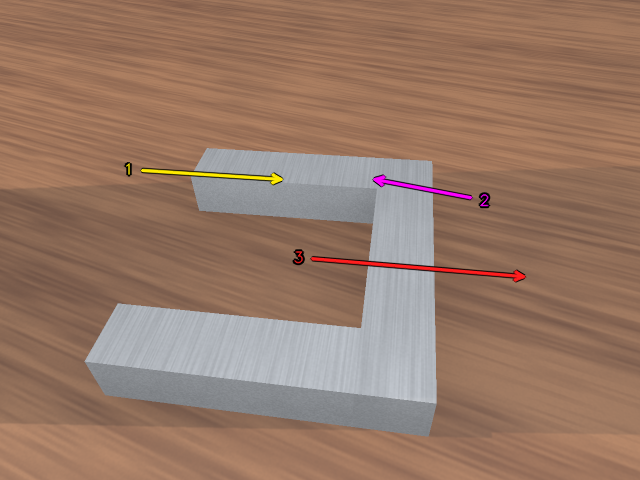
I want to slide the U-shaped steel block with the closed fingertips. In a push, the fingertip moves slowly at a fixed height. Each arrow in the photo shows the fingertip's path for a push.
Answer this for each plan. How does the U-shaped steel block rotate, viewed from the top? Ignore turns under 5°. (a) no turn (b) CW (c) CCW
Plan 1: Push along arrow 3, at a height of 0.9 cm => a
